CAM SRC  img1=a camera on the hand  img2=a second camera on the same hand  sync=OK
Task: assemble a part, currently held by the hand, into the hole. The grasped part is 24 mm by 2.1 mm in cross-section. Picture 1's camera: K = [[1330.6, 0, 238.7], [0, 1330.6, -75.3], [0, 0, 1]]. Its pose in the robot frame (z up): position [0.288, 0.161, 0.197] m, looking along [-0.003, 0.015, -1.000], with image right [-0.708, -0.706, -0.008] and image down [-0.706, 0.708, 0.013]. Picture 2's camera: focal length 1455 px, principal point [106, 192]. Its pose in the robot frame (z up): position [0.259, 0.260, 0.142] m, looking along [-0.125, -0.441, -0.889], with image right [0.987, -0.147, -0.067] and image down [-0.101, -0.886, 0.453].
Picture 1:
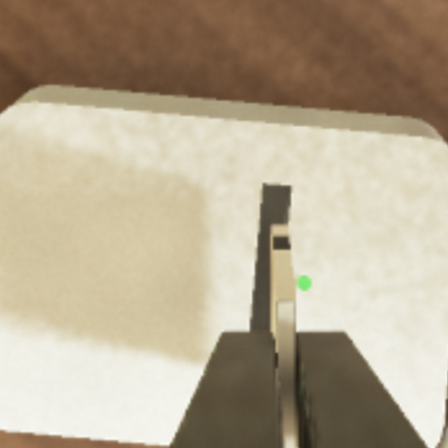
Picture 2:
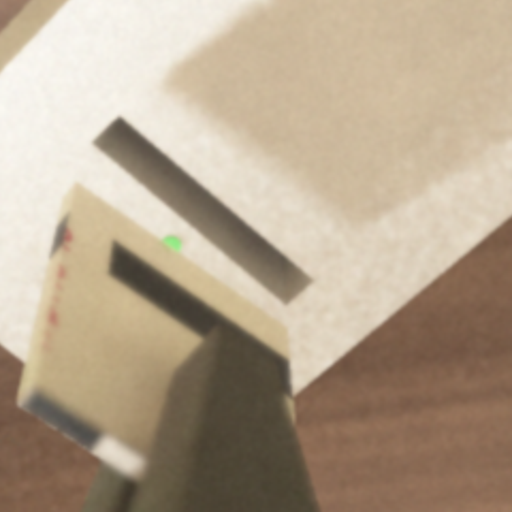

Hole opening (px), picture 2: [205, 212]
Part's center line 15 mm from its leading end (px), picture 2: [171, 353]
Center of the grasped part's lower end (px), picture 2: [177, 262]
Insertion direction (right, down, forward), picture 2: [0.07, -0.45, 0.89]
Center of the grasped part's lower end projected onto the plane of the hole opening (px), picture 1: [278, 295]
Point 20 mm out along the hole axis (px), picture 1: [271, 325]
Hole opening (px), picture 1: [268, 279]
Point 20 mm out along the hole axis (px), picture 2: [203, 323]
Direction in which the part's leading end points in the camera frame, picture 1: [0.01, -0.02, 1.00]
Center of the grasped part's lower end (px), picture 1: [280, 318]
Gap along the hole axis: 1.02 cm

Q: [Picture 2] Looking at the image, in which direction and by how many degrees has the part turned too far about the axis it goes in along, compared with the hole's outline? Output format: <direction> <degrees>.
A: counterclockwise 5

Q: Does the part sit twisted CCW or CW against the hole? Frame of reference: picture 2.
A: It sits twisted 5° CCW.
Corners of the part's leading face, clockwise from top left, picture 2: [76, 180], [287, 326], [272, 341], [62, 196]
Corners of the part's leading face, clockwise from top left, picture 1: [271, 224], [288, 224], [288, 411], [272, 411]
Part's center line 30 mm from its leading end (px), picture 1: [286, 408]
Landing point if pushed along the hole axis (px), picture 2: [179, 210]

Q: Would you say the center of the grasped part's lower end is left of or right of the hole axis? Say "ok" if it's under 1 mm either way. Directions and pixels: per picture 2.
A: Left

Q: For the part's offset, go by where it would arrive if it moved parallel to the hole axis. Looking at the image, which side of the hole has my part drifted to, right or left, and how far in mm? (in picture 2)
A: Left, 2.5 mm

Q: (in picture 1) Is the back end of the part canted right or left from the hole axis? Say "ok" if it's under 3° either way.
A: ok
